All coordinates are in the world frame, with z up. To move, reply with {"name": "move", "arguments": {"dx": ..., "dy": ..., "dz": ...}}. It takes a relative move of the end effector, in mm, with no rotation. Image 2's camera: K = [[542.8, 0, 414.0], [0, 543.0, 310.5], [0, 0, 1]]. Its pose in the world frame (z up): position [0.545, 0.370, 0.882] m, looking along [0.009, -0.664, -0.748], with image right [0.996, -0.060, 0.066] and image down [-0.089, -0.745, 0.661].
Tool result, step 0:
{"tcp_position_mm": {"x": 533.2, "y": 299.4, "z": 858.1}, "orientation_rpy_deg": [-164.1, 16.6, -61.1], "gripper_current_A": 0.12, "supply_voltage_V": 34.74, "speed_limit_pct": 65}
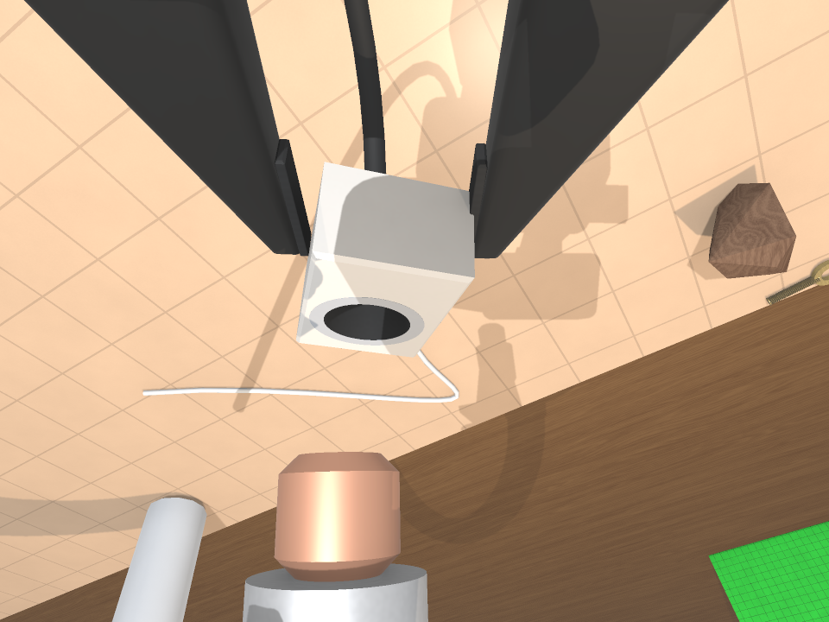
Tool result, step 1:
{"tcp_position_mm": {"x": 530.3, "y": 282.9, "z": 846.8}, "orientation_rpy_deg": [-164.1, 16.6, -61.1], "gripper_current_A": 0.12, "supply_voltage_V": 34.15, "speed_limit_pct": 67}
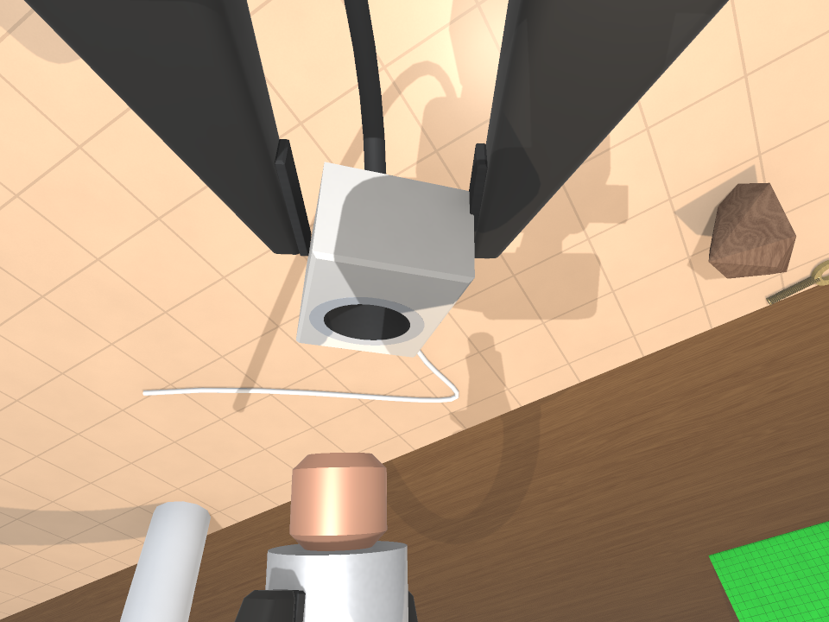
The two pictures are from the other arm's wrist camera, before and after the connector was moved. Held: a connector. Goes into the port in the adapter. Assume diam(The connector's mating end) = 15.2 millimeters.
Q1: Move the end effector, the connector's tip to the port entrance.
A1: {"name": "move", "arguments": {"dx": 5.5, "dy": 9.0, "dz": -21.4}}
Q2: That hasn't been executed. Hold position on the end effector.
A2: {"name": "move", "arguments": {"dx": 0.0, "dy": 0.0, "dz": 0.0}}
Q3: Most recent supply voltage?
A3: 34.15 V
